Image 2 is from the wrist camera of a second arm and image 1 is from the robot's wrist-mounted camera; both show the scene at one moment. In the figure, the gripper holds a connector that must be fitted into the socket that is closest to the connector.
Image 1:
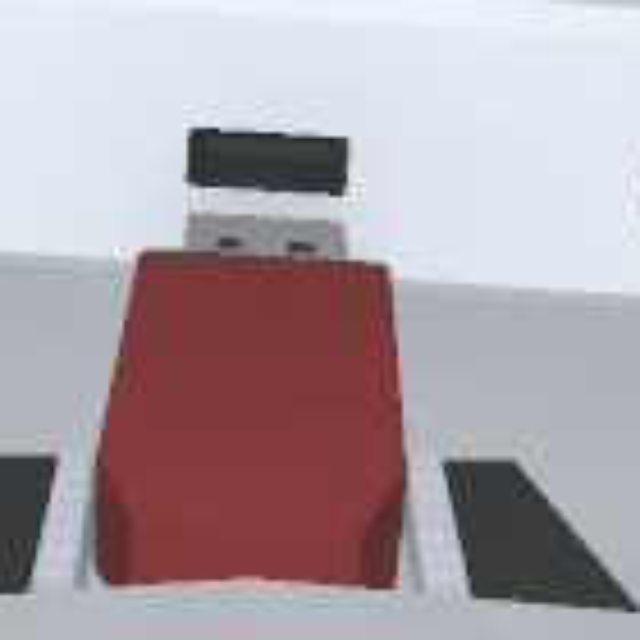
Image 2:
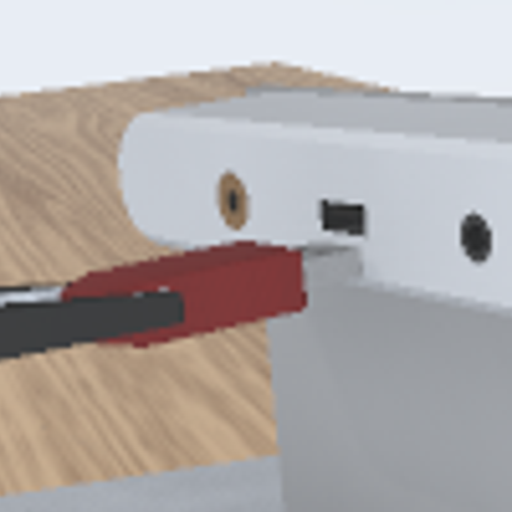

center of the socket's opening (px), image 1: [267, 162]
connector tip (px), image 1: [265, 242]
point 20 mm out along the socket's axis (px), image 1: [267, 272]
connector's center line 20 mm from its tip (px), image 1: [257, 364]
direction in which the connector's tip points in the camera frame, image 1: [0.07, -0.45, 0.89]
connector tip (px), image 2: [341, 259]
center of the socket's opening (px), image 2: [343, 218]
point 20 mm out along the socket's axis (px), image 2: [233, 241]
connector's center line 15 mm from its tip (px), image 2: [258, 277]
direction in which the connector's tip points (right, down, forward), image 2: [0.86, -0.24, 0.44]
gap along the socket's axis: 1.2 mm
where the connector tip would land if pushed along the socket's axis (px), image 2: [347, 257]
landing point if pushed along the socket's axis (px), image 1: [265, 236]

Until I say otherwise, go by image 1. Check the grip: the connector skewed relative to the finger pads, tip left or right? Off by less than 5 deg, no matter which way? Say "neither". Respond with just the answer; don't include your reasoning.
neither

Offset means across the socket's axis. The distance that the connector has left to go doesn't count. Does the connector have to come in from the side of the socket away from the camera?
Yes

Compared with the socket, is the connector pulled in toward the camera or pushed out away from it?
Pushed out

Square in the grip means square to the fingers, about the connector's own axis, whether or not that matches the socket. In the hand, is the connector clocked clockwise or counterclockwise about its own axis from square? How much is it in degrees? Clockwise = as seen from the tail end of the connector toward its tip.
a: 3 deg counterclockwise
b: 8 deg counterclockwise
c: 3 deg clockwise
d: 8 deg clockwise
c

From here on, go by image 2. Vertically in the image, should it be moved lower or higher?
Higher

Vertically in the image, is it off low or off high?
Low
